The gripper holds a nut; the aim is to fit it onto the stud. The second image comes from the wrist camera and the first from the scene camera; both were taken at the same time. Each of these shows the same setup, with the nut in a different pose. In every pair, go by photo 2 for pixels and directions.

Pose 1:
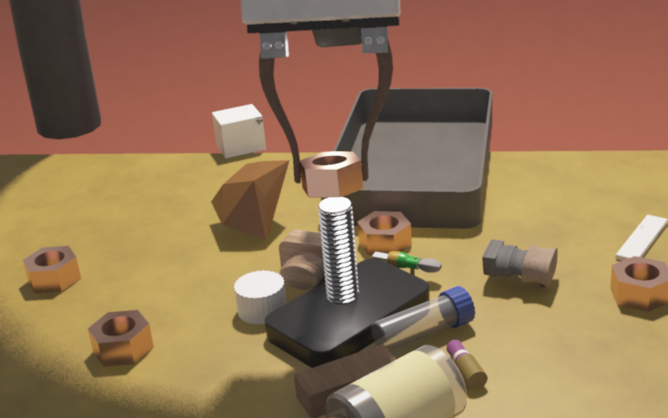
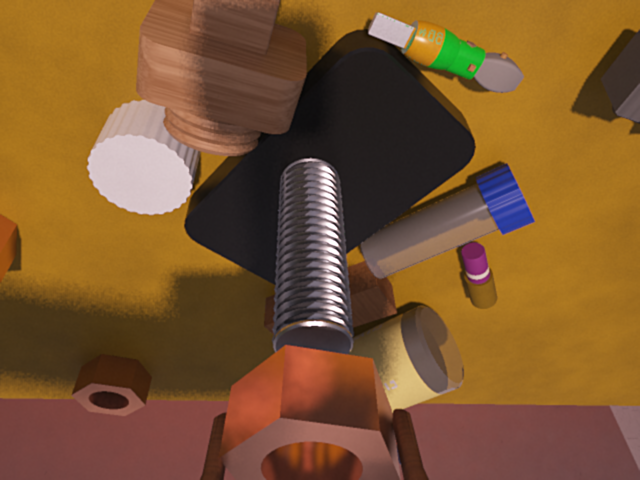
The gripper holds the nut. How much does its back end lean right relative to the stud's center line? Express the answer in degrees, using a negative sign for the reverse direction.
-2
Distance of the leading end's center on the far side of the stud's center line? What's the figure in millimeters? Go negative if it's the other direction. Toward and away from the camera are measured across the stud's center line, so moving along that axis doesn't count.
2.9
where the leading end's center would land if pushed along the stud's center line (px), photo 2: (312, 352)
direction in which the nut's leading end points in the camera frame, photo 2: [0.01, -0.60, 0.80]

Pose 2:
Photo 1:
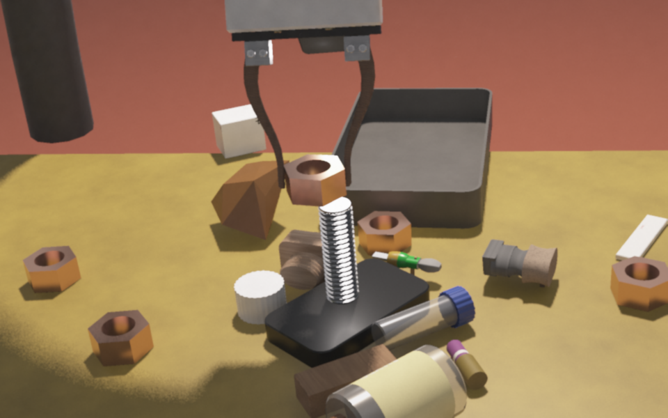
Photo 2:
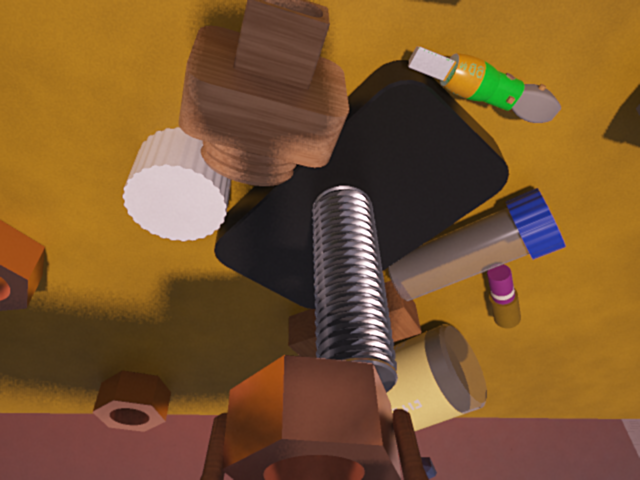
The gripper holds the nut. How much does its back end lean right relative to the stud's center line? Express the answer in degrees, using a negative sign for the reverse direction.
0
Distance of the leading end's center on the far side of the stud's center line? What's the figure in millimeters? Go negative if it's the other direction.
-6.1
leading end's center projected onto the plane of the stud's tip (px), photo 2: (312, 374)
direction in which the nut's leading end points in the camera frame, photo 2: [-0.03, -0.71, 0.70]
